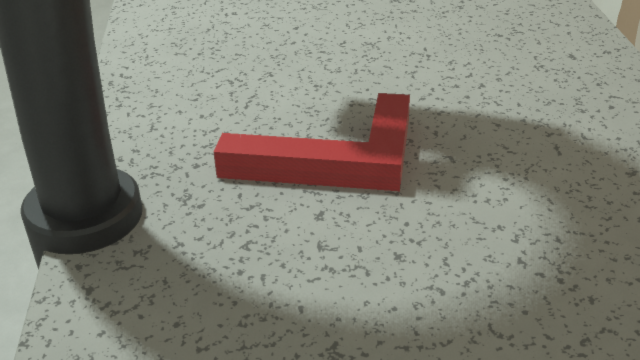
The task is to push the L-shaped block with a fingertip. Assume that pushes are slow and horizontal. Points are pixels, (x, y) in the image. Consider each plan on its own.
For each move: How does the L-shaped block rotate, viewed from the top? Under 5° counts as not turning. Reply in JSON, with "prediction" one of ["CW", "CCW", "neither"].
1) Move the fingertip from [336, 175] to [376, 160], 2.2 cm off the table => {"prediction": "CCW"}
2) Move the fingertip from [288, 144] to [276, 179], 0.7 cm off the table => {"prediction": "CCW"}
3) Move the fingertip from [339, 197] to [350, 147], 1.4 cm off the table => {"prediction": "CCW"}
